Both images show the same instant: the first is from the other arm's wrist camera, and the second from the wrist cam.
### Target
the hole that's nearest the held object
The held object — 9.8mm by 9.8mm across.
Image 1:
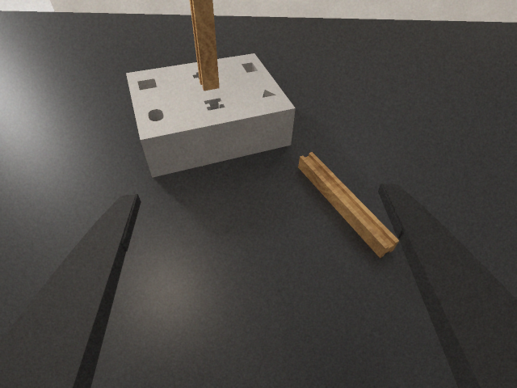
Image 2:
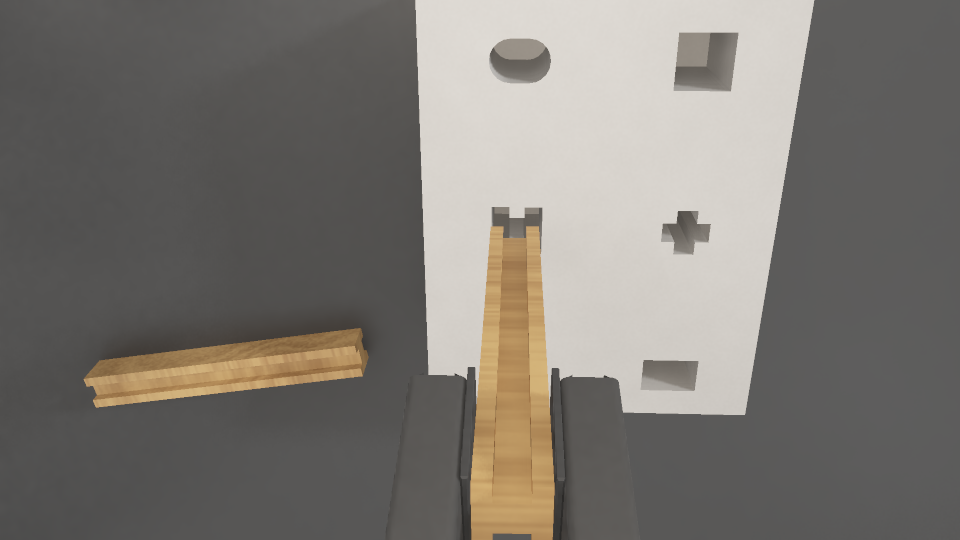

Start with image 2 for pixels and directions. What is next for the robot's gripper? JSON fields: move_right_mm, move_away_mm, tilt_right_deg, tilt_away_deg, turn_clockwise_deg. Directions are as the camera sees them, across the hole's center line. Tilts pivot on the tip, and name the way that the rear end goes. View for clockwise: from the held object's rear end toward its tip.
{"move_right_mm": 0.4, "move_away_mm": 2.0, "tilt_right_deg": 0, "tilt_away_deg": 0, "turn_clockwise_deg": 0}
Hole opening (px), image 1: (214, 104)
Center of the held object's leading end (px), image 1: (209, 85)
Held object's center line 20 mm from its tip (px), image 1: (206, 53)
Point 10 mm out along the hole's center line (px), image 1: (213, 90)
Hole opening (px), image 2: (516, 230)
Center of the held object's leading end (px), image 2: (514, 248)
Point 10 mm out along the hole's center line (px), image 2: (516, 249)
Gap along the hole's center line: 14.1 mm
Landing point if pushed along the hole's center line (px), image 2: (514, 222)
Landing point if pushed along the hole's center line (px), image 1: (211, 105)
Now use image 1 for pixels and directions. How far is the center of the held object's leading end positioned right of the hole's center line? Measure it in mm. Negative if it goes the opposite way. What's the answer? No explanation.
-1.9
